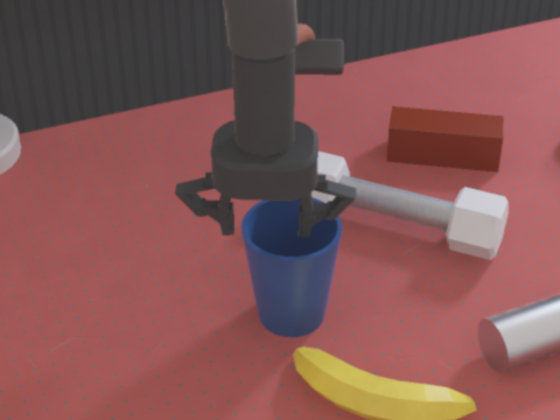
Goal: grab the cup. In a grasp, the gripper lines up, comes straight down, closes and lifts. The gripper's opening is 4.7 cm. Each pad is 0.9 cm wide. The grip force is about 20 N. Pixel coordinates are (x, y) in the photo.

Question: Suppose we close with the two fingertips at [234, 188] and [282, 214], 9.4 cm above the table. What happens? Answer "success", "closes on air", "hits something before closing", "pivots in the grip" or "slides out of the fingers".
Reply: closes on air
